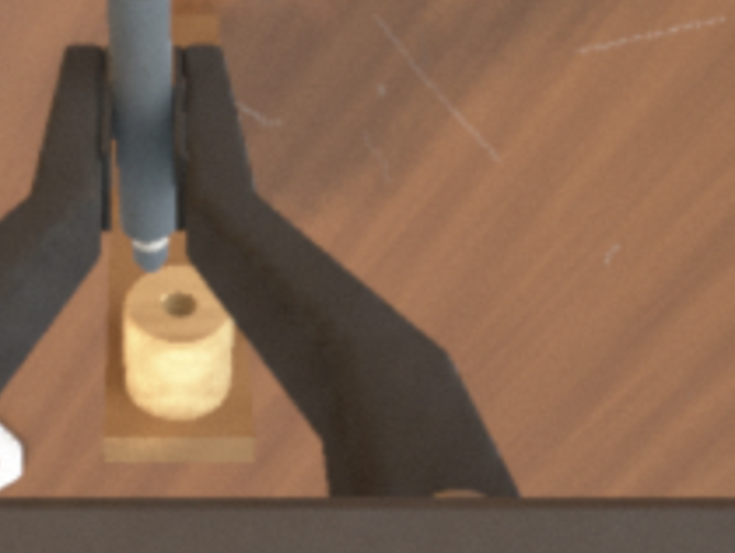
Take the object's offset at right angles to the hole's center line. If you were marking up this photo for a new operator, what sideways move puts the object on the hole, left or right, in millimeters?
Right, 3.4 mm

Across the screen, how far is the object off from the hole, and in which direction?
3.4 mm to the left

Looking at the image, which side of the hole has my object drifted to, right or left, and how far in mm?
Left, 3.4 mm

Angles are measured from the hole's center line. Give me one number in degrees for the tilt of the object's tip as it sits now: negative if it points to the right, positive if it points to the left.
-2.2°

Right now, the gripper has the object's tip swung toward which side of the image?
Right

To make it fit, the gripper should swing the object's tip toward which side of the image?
Left

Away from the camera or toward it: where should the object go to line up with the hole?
Away from it
